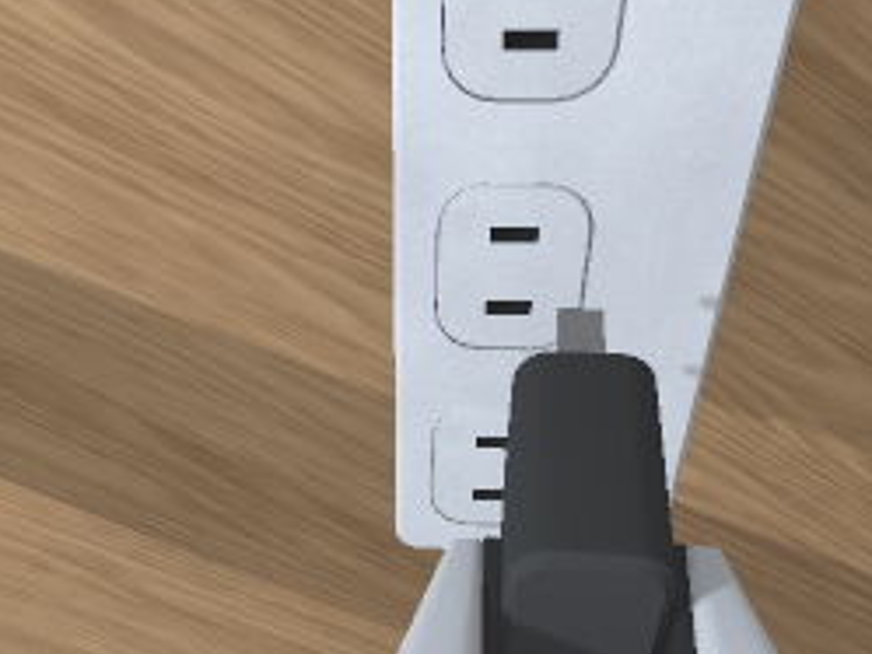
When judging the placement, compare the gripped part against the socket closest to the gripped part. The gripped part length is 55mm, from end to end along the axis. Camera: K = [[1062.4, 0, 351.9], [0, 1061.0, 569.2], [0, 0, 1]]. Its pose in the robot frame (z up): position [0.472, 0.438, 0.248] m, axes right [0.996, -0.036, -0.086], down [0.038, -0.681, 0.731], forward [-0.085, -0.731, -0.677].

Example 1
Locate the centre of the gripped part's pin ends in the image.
[574, 348]
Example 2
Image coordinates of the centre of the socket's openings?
[511, 272]
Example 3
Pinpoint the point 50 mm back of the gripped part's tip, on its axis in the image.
[580, 606]
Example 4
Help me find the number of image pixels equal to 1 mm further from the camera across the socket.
5.7
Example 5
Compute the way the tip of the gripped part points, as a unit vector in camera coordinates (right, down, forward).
[0.13, -0.73, 0.67]
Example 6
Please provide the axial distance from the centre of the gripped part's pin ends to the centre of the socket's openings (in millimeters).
16.3 mm
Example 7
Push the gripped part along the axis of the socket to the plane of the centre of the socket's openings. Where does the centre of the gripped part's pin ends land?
[568, 287]
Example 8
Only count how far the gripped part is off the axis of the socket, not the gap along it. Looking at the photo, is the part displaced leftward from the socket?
No
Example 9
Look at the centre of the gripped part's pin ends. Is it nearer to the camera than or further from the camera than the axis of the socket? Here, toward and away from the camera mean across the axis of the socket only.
further
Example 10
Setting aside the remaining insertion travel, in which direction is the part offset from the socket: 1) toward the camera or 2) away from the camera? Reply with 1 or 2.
2
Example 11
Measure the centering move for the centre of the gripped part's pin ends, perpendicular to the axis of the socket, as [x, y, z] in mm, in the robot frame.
[-9.1, 2.5, 0.0]
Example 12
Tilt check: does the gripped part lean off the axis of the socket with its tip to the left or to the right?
right
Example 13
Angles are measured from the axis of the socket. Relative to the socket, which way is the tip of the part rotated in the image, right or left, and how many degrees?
Right, 2 degrees
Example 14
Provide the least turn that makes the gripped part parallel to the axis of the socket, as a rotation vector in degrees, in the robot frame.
[0, 2, 0]
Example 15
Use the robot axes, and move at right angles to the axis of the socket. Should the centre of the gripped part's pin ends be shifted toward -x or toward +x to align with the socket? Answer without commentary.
-x
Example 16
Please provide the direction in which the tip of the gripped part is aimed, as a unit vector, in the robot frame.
[0.04, 0.00, -1.00]
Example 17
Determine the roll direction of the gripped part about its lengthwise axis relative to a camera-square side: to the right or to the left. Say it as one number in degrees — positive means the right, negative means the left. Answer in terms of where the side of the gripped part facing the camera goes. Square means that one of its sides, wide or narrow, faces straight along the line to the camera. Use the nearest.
+8
